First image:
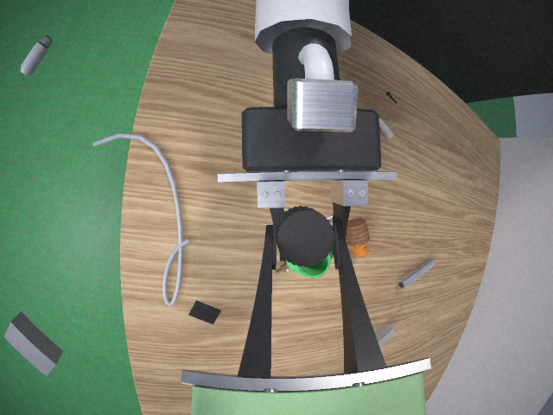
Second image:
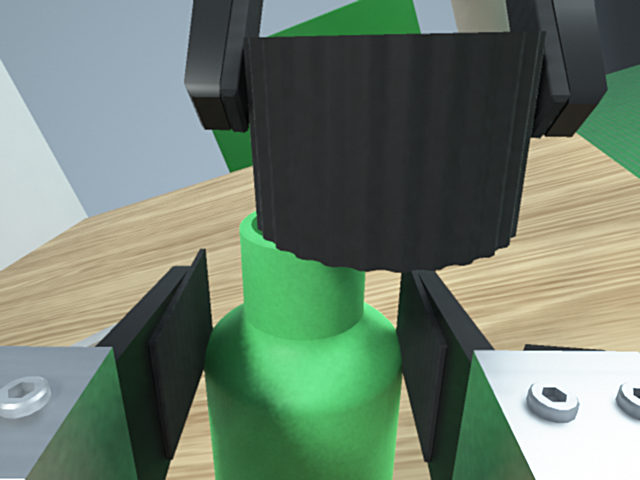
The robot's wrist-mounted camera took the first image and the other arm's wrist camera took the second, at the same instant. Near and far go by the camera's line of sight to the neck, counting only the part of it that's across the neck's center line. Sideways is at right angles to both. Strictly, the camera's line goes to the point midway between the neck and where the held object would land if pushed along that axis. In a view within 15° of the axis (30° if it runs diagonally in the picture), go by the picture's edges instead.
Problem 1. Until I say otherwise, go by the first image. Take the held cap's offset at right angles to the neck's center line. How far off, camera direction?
25.8 mm too close to the camera.

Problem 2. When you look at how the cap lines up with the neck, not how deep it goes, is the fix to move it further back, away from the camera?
Yes
